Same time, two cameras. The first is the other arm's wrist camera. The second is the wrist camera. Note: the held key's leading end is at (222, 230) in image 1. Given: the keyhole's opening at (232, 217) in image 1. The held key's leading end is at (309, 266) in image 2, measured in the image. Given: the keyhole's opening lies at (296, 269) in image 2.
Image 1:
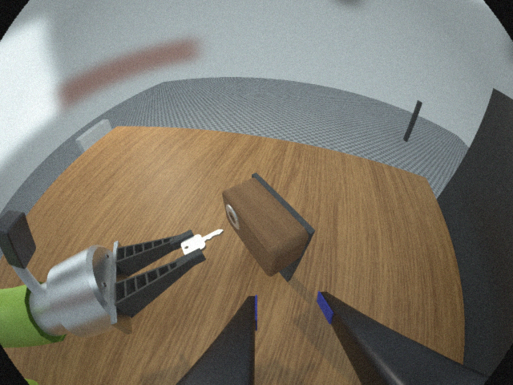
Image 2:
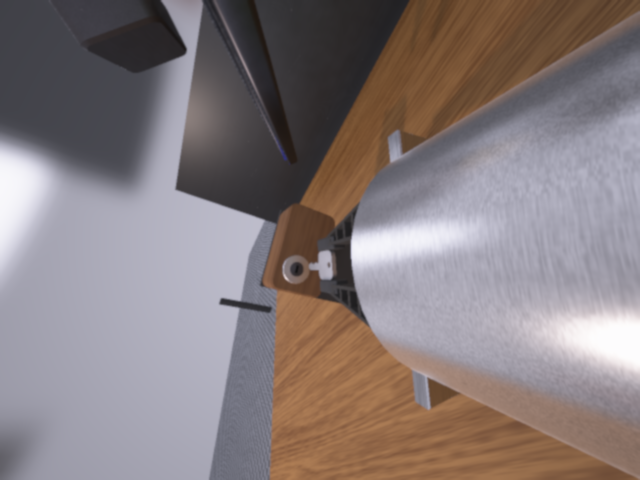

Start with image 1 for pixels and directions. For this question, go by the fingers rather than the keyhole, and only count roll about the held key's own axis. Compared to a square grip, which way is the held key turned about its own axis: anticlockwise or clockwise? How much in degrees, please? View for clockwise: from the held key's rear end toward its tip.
Unclear from this view: somewhere between 26.0° clockwise and 7.0° anticlockwise. I'd look again from closer, or from another side.
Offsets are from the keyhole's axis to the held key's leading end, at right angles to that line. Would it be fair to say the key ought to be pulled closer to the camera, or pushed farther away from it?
pulled
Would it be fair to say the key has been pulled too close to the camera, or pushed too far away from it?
pushed
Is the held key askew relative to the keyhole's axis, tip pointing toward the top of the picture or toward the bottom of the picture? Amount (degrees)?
0.2° up
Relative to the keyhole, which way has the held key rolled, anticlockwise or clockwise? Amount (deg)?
Can't tell exactly from this view: probably between 6.0° clockwise and 27.0° anticlockwise. A closer look or another angle would help.
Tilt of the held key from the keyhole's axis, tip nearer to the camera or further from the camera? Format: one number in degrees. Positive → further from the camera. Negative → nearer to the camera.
0.1
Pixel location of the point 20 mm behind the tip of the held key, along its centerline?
(202, 241)
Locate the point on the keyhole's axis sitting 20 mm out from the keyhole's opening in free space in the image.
(211, 228)
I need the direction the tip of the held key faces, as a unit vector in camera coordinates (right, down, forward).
[0.83, -0.40, 0.39]
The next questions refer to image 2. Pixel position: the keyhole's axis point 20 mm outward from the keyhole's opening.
(306, 268)
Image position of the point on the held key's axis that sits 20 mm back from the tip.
(321, 265)
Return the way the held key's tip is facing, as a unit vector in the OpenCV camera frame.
[-0.44, 0.13, 0.89]
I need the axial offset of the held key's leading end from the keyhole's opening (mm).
11.9
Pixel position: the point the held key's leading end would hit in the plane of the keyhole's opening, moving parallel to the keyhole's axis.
(304, 266)
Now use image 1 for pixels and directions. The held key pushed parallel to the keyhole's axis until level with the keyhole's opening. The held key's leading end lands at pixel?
(235, 224)
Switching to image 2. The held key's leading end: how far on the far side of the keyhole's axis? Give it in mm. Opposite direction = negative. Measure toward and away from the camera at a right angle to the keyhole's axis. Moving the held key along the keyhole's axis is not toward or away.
6.6
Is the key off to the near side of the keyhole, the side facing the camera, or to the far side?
far
